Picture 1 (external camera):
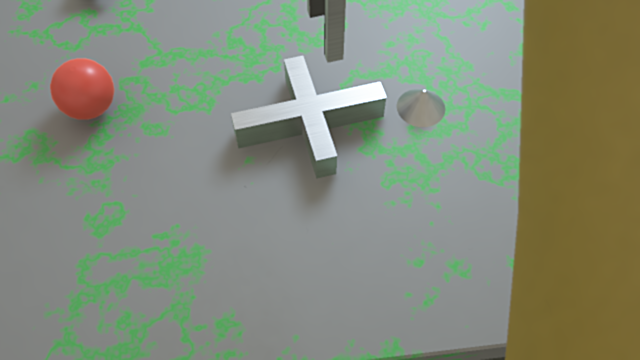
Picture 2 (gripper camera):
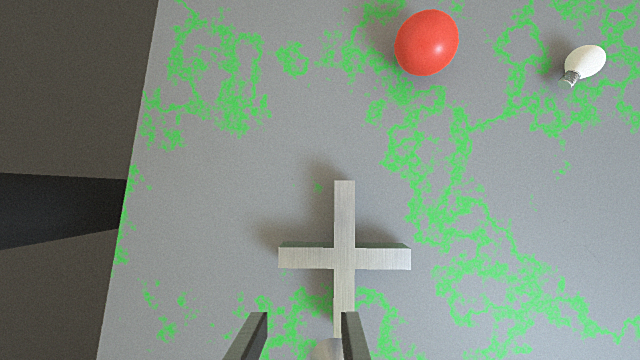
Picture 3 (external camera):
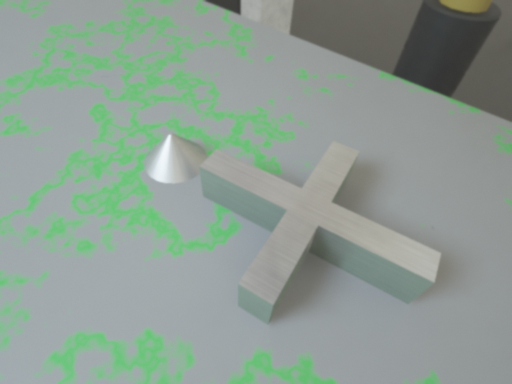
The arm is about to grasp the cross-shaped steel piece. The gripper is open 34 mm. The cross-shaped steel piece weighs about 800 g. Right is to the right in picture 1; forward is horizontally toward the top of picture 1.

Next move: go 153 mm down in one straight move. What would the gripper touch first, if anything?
The cross-shaped steel piece
